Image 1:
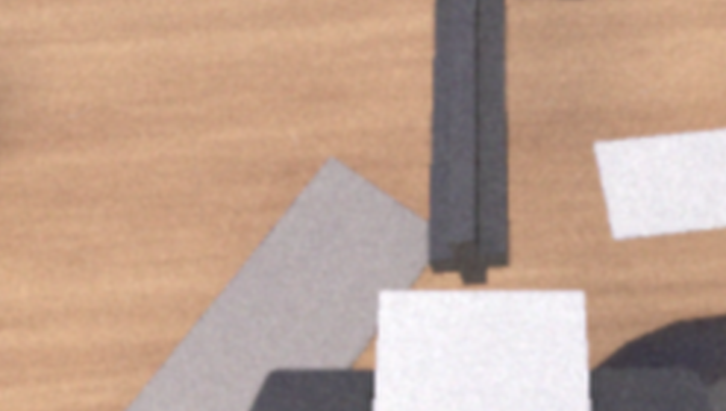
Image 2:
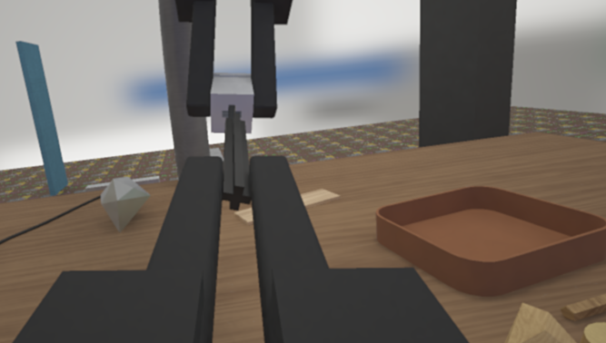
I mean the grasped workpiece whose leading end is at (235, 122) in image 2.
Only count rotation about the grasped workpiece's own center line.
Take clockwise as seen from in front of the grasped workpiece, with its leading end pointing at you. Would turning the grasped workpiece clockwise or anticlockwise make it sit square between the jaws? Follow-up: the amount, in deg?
clockwise, 12.3 deg
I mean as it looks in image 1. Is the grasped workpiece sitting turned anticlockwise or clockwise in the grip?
anticlockwise
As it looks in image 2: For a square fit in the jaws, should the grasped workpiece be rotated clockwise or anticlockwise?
anticlockwise
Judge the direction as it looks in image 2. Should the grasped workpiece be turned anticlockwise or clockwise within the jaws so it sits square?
anticlockwise
